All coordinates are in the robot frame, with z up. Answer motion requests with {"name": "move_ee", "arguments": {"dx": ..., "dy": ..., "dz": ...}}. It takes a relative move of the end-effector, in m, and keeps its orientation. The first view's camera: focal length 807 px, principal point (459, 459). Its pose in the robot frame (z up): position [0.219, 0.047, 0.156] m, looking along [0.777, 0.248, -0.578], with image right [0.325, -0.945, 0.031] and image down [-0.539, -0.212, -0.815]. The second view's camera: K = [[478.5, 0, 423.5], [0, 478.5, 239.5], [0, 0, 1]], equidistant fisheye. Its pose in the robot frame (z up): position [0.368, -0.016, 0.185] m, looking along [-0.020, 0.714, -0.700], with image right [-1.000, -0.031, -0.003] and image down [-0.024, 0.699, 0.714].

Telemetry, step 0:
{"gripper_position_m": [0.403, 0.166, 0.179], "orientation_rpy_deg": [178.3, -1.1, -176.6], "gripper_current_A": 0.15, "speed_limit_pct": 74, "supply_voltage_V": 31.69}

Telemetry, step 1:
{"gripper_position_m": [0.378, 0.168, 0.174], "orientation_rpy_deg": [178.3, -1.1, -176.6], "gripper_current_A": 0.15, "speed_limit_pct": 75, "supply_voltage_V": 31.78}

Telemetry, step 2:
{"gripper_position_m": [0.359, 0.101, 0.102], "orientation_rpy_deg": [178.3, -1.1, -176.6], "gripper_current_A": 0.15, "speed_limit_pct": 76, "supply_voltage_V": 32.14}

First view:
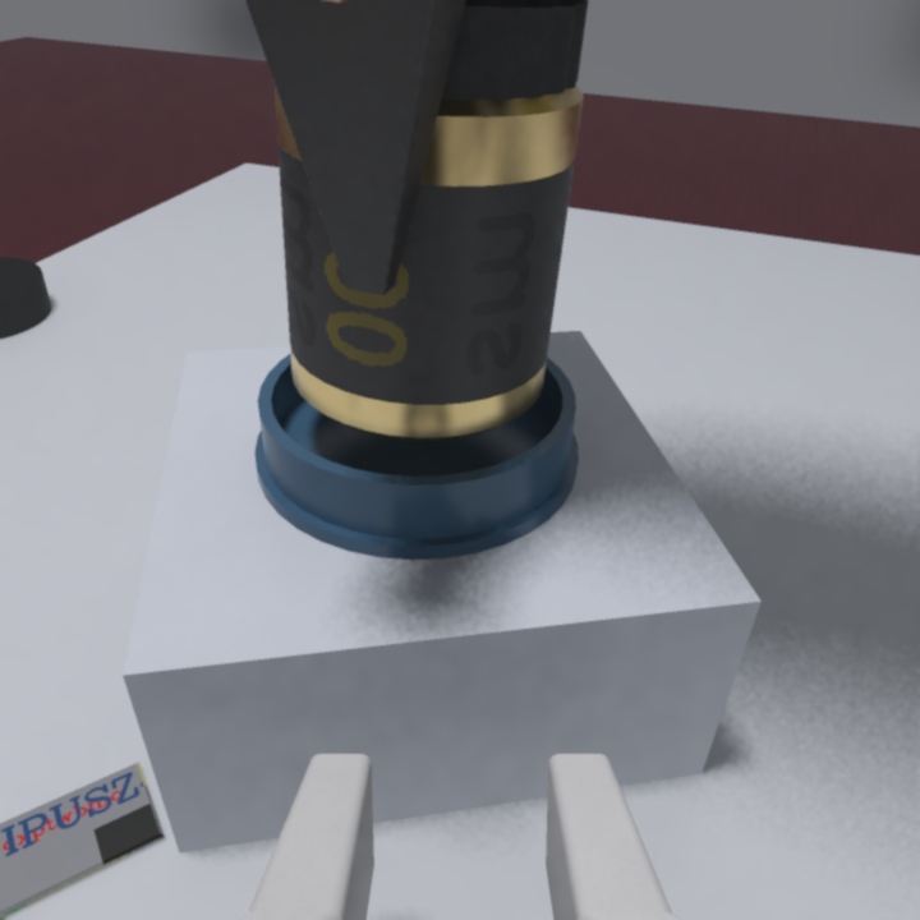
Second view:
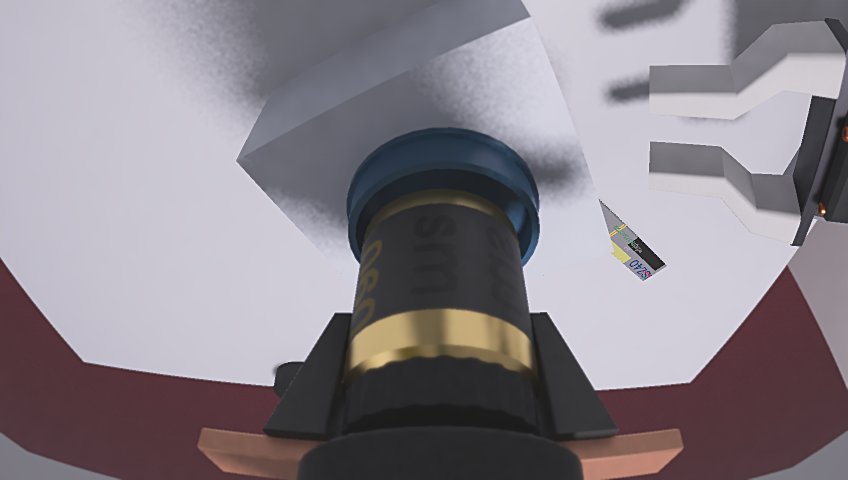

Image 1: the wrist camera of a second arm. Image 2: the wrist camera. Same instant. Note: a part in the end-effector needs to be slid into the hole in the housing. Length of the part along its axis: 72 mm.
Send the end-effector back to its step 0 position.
{"name": "move_ee", "arguments": {"dx": 0.044, "dy": 0.065, "dz": 0.077}}
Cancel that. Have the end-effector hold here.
{"name": "move_ee", "arguments": {"dx": 0.000, "dy": 0.000, "dz": 0.000}}
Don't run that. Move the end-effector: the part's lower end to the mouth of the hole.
{"name": "move_ee", "arguments": {"dx": -0.001, "dy": 0.000, "dz": -0.002}}
